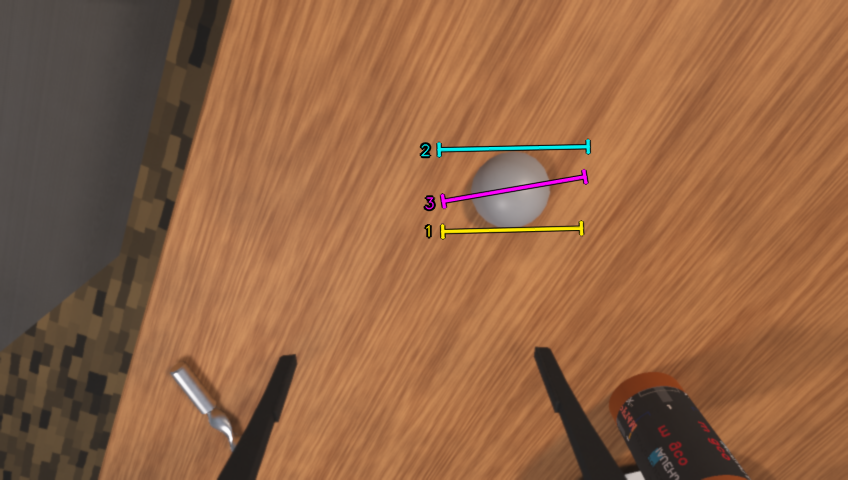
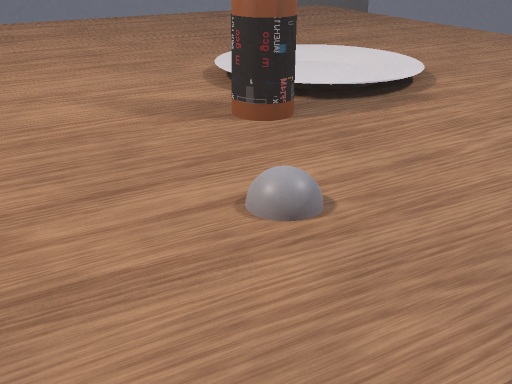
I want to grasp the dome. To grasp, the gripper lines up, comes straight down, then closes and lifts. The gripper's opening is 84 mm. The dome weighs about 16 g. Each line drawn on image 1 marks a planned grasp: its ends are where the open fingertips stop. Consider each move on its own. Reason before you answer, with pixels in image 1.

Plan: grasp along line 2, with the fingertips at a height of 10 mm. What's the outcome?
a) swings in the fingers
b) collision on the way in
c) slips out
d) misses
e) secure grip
Open fingertips: (439, 149) and (588, 146)
Way in: clear.
Between the pads: nothing. They close 4 mm to the side of it.
Answer: d

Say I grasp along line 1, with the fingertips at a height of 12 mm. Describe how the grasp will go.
Open fingertips: (442, 231) and (581, 228)
Way in: clear.
The fingers overlap it by 2 mm from their tips.
They only catch its edge, so the first finger pushes it aside.
Answer: A finger catches its edge, and pushes it aside.
